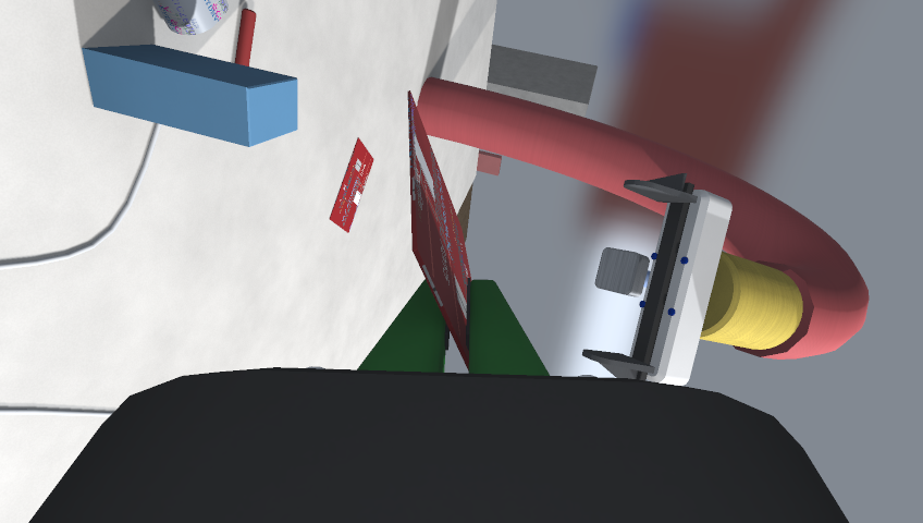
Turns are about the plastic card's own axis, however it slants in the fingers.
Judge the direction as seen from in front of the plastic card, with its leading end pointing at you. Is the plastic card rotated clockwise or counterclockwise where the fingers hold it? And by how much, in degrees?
18 deg clockwise
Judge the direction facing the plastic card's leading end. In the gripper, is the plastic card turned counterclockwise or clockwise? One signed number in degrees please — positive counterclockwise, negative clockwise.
-18
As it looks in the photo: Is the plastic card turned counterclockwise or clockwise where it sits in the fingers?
counterclockwise
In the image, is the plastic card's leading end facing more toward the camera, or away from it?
away
